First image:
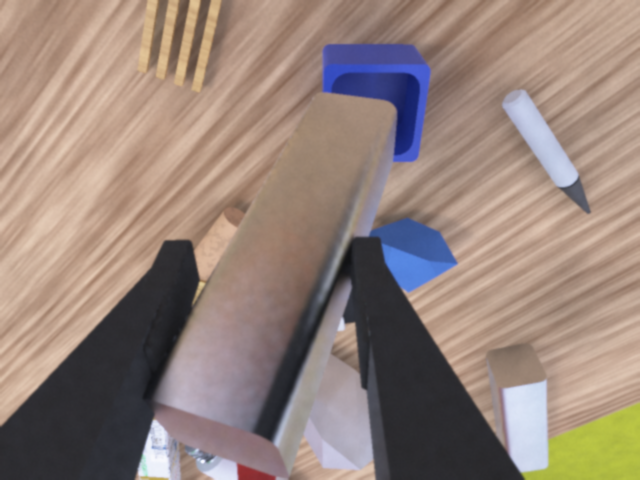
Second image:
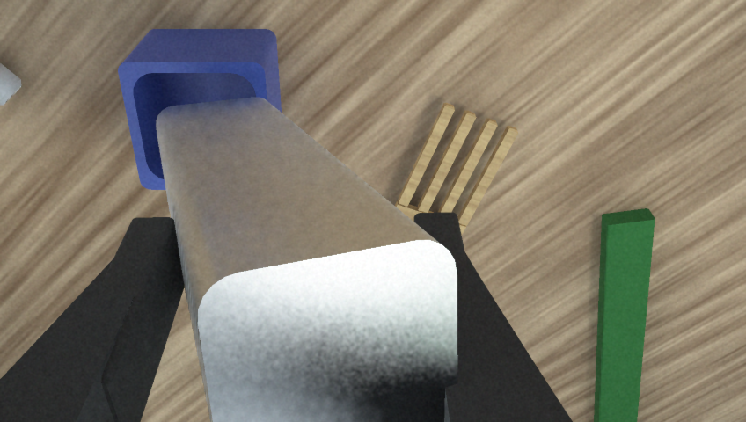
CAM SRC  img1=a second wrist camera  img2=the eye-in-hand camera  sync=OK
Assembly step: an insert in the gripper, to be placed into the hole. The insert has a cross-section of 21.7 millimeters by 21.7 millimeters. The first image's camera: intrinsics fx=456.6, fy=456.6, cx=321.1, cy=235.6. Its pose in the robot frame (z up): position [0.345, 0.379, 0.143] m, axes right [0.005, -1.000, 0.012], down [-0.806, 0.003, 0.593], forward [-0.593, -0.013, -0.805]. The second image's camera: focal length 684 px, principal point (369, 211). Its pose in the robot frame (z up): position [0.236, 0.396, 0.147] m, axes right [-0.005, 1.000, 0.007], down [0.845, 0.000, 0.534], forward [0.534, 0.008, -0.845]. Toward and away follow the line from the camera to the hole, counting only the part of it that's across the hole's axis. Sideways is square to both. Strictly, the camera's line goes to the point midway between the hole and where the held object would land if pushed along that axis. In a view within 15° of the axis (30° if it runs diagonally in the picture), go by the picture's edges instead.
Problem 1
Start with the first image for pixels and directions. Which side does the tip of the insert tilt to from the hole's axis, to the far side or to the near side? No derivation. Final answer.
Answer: Near side
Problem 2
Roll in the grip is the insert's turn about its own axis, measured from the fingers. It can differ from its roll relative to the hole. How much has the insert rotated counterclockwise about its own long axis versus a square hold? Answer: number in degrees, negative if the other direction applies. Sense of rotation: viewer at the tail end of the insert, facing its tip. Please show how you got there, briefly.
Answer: Across its tip, its midline runs from (313, 127) to (394, 139)
Square in the fingers, that would run from (313, 125) to (394, 141)
So it's rolled about 2° counterclockwise
=> 2
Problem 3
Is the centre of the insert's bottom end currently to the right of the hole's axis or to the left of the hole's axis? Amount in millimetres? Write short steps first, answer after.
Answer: Tip at (353, 133), hole at (373, 116)
Gap along the axis ≈ 12.1 mm
Pushed straight in, it lands at (350, 115)
Its miss has a component of 22.7 px left
Scale that way ≈ 3.62 px/mm
Offset = 22.7 / 3.62 = 6.3 mm
=> 6.3 mm left
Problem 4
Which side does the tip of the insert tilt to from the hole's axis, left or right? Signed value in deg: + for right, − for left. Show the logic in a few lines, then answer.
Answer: Tip at (353, 133)
50 mm back along its center line: (284, 288)
If it were straight, that would be at (373, 254)
The difference has a component of 99.2 px left
At about 5.49 px/mm, that's 99.2 / 5.49 = 18.1 mm
Its tail end leans asin(18.1 / 50) = 21° that way, so its tip points right
=> 21
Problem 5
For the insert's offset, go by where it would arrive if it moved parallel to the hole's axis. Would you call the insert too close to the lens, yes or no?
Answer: Yes
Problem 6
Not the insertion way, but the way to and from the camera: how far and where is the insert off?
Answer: 1.9 mm too close to the camera
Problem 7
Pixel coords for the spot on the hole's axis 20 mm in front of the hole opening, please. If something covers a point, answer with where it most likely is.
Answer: (382, 147)
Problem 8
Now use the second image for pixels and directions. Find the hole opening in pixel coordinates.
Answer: (199, 129)
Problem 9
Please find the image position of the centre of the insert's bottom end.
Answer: (221, 158)
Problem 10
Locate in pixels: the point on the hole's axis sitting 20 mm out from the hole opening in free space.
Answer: (176, 178)
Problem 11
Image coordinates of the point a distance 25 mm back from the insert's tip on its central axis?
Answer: (242, 195)
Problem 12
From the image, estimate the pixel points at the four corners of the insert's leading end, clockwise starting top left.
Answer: (152, 107), (272, 95), (283, 204), (170, 221)
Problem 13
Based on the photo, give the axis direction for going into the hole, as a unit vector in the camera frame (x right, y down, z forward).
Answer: [-0.01, -0.53, 0.85]
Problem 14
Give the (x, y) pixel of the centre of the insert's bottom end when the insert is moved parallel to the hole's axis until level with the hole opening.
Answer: (232, 130)
